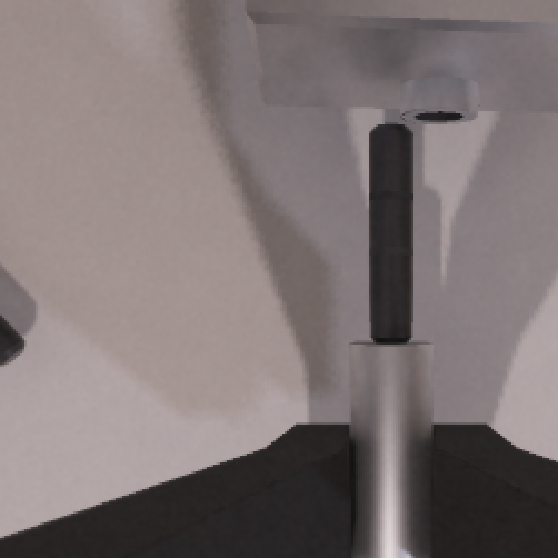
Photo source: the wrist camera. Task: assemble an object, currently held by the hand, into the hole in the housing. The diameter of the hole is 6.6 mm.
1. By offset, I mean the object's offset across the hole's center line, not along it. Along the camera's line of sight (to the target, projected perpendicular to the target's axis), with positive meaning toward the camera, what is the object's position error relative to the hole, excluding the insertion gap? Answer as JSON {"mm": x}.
{"mm": -5.9}
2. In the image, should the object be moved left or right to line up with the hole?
Right
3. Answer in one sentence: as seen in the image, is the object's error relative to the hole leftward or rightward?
Its error is leftward.
